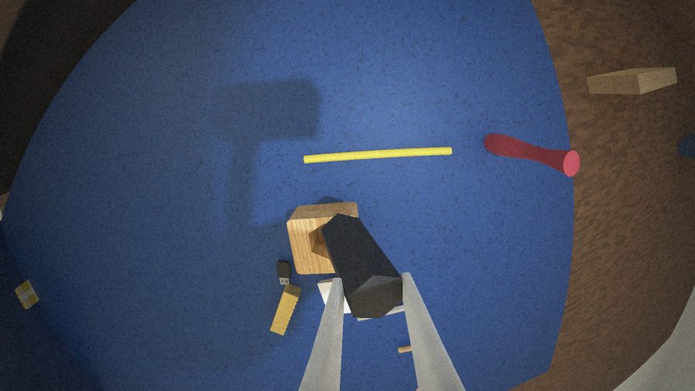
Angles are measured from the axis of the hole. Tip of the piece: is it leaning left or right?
Left.

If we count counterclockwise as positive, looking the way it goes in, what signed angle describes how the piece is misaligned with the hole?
5.3°

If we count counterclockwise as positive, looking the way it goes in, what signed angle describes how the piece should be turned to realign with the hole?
-5.3°

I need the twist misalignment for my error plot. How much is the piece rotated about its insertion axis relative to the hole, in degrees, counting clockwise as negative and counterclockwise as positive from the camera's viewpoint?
5.3°

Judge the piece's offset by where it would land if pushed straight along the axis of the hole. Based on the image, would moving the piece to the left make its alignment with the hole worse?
No

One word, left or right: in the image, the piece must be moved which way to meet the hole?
left

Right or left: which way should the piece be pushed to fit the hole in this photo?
It should be pushed to the left.

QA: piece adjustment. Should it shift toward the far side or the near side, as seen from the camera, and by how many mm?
Far side, 29 mm
